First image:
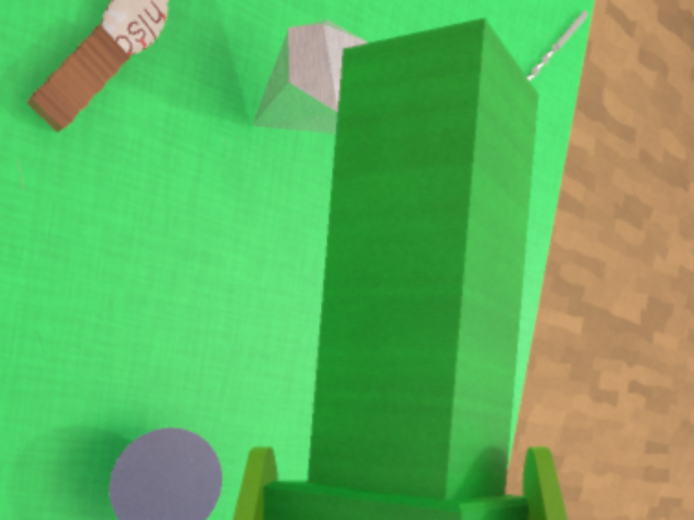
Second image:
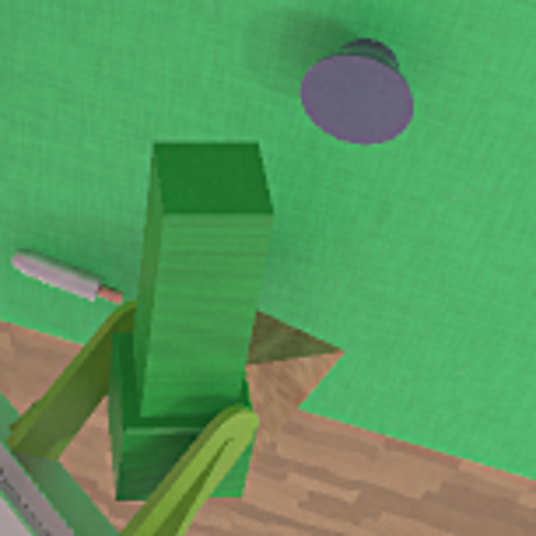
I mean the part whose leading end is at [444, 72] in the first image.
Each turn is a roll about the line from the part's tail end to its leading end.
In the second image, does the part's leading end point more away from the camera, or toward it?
toward

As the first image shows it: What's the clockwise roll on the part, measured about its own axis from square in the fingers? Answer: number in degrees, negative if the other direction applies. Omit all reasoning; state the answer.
-29

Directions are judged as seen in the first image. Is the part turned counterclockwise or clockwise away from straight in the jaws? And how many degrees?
counterclockwise, 29°
